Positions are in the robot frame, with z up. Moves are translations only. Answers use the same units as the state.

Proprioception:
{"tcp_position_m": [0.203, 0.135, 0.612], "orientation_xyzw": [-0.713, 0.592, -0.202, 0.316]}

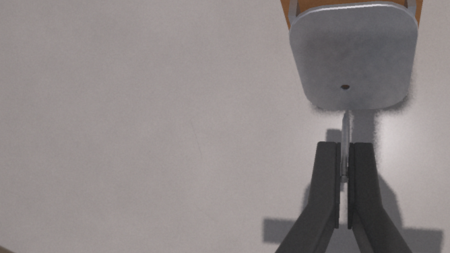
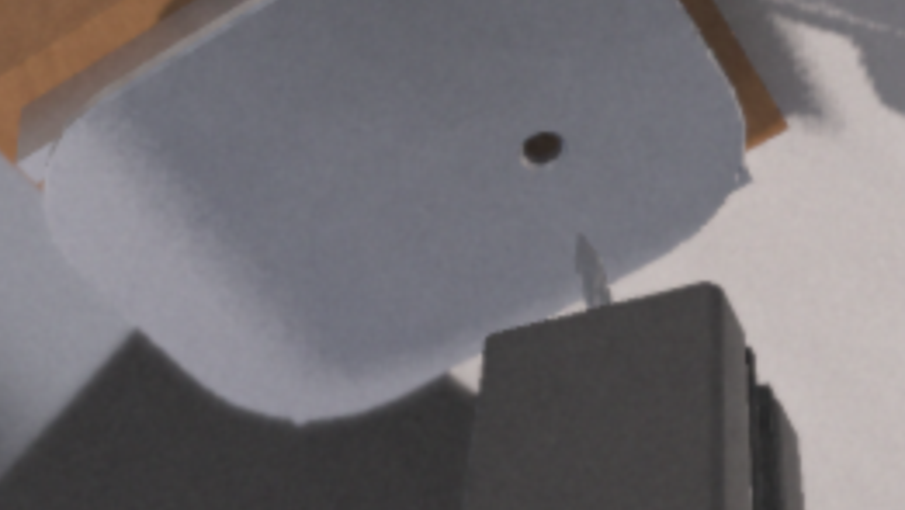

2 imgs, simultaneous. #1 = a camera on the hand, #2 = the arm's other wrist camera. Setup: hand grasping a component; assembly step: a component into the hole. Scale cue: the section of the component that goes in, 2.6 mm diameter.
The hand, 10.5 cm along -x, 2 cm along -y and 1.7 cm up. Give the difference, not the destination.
[-0.105, -0.020, 0.017]
